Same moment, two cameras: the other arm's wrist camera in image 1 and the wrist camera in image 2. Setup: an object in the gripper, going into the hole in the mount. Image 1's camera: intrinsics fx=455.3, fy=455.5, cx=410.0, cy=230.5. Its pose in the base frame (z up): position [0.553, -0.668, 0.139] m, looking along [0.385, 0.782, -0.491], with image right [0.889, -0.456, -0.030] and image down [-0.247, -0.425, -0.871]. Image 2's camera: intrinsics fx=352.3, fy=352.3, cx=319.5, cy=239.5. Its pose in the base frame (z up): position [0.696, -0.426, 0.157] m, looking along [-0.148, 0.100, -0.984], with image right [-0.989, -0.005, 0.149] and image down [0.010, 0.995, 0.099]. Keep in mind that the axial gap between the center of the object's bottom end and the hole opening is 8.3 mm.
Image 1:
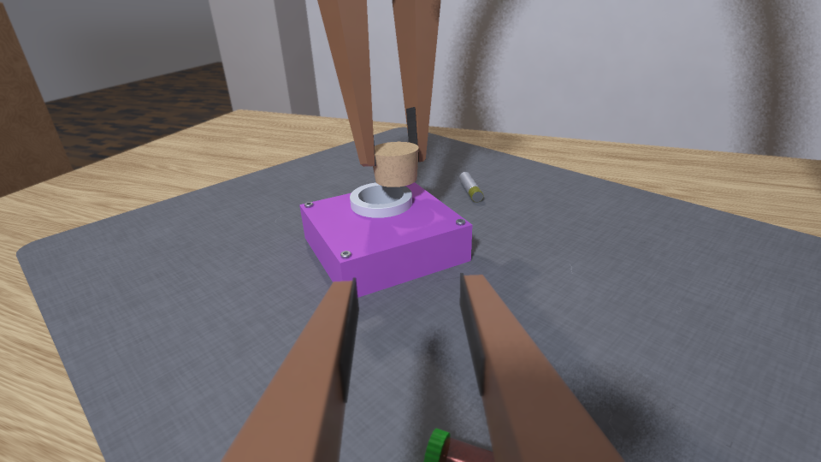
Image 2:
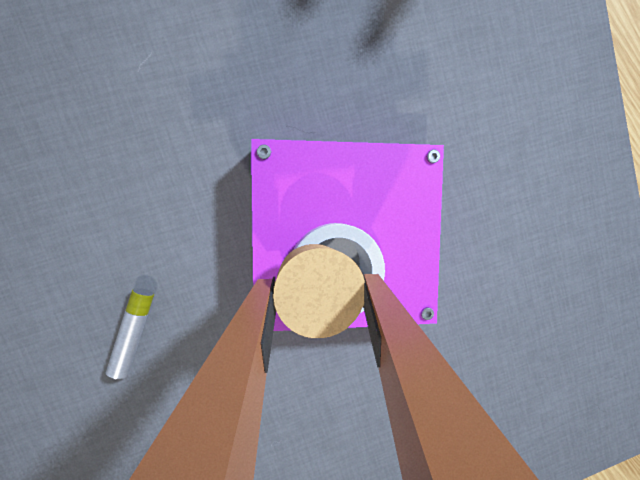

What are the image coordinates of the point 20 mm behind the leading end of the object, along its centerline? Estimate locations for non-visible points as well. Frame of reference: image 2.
(319, 292)

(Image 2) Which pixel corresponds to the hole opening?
(338, 272)

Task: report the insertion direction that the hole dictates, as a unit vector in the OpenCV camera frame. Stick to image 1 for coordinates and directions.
[0.03, 0.87, 0.49]

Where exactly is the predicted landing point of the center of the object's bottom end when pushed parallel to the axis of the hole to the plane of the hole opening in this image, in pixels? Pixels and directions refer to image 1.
(396, 190)

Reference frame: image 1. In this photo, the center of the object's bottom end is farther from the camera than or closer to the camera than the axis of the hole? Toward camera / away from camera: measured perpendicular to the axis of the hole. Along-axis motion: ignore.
farther

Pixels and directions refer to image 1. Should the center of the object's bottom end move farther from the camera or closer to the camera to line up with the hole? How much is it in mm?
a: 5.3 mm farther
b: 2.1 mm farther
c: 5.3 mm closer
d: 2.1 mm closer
c

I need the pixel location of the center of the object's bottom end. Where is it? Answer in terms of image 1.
(396, 179)

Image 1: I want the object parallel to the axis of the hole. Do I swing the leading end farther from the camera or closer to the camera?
farther

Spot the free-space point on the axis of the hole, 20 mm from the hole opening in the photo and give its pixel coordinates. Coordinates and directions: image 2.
(348, 282)

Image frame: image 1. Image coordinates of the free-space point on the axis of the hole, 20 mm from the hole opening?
(379, 167)

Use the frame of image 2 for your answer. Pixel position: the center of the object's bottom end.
(312, 278)

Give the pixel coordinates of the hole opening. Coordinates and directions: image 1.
(380, 194)

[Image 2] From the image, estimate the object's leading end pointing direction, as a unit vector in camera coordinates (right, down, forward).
[-0.14, -0.15, 0.98]

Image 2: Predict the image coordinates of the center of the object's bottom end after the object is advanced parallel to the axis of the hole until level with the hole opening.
(310, 274)

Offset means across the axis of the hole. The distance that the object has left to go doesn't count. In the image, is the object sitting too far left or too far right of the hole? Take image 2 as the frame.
Left

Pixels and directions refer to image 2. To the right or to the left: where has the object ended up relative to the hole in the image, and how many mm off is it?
To the left, 12.6 mm
